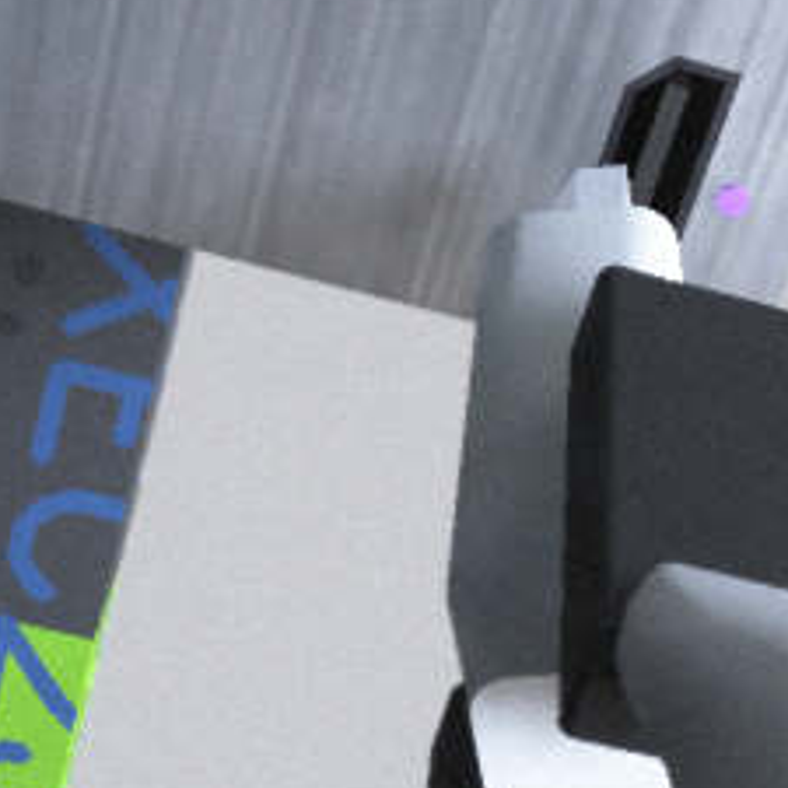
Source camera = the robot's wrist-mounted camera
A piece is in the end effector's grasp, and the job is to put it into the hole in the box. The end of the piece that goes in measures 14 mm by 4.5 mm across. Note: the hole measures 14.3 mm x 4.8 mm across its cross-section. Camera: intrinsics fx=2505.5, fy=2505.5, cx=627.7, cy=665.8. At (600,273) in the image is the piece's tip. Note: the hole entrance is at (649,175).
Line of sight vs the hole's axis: 30°
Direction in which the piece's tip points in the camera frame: [0.02, -0.65, 0.76]
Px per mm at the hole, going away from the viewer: 15.0
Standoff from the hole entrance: 6.1 mm
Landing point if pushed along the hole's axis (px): (601,219)
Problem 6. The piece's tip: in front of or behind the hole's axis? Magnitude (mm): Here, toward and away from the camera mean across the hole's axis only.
Behind, 2.9 mm
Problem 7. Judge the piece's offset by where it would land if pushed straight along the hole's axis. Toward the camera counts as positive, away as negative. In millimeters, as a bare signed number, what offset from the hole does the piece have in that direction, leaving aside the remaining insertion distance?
-2.9
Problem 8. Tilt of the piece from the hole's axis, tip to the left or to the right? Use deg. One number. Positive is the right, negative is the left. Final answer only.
1
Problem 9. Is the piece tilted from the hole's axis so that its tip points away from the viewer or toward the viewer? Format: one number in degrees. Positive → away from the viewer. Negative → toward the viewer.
0
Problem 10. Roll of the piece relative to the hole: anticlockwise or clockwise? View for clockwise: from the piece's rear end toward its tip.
Anticlockwise
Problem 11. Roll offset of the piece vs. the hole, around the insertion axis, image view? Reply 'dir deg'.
ccw 24
